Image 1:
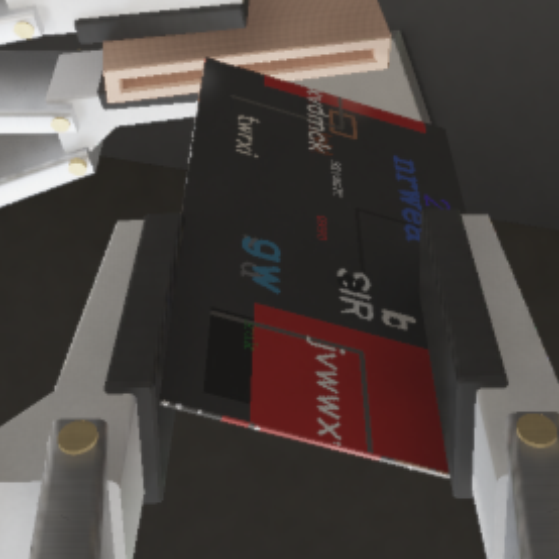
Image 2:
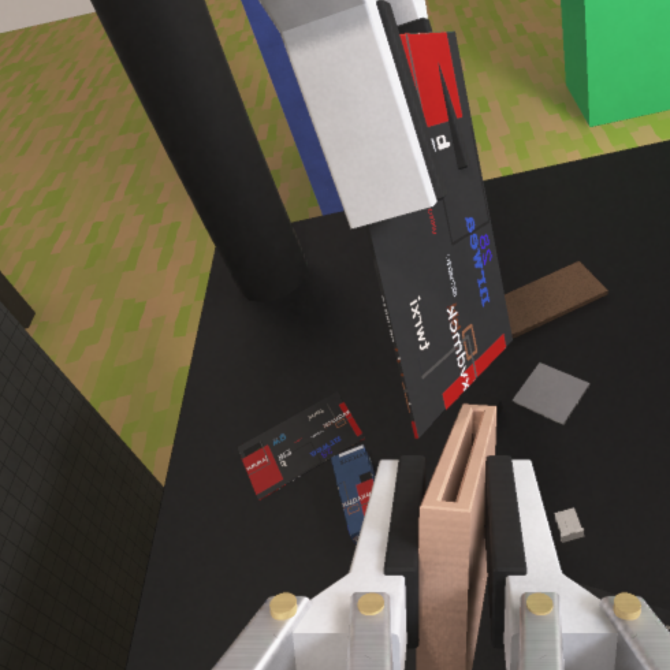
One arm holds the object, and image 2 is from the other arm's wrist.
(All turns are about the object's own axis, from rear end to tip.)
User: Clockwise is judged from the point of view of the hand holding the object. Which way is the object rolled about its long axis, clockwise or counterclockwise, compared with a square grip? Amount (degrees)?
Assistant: 21° clockwise
